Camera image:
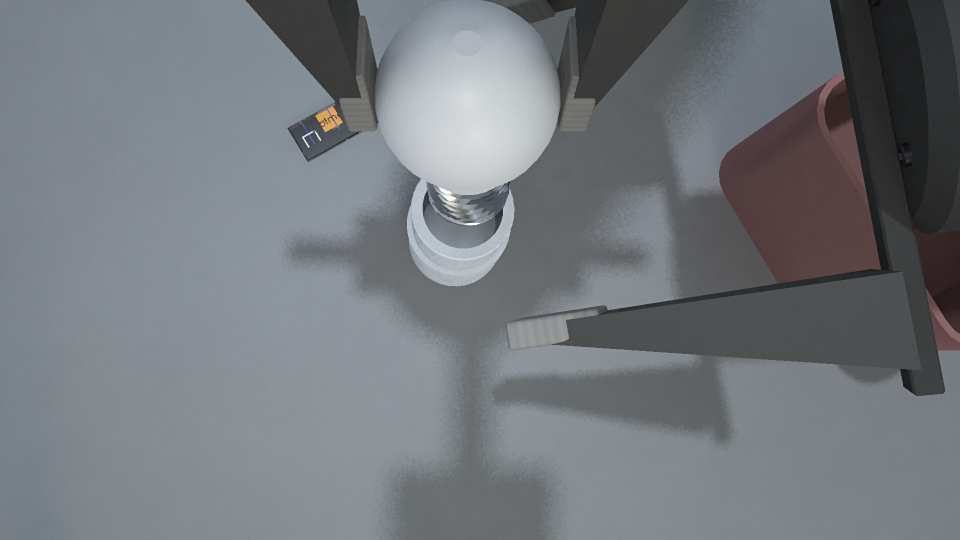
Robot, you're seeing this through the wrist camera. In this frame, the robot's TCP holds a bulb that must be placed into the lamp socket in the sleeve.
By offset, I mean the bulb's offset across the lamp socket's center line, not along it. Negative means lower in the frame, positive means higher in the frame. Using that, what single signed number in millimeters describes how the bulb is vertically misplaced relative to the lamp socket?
+2 mm

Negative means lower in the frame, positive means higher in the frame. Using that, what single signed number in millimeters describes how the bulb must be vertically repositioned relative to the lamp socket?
-2 mm

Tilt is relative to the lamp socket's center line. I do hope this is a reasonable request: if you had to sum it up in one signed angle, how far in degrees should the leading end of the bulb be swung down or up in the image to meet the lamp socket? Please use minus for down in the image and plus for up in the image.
+9°

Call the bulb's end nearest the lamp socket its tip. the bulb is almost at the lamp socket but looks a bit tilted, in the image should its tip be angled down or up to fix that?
its tip should be angled up.

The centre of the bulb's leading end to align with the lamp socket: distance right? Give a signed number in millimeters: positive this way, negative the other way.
-1

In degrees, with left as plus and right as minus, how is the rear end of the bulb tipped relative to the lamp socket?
+4°

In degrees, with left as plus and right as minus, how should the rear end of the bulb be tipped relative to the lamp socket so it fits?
-4°
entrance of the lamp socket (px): (463, 208)
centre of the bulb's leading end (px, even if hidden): (467, 189)
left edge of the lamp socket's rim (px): (422, 207)
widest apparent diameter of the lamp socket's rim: 81 px
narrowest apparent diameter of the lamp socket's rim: 78 px
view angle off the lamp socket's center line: 13°
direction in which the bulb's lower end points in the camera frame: [-0.02, 0.29, 0.96]
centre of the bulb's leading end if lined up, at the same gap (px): (466, 195)
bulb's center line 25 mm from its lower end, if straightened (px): (473, 166)
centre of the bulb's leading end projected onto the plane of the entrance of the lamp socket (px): (464, 203)
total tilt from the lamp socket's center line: 10°
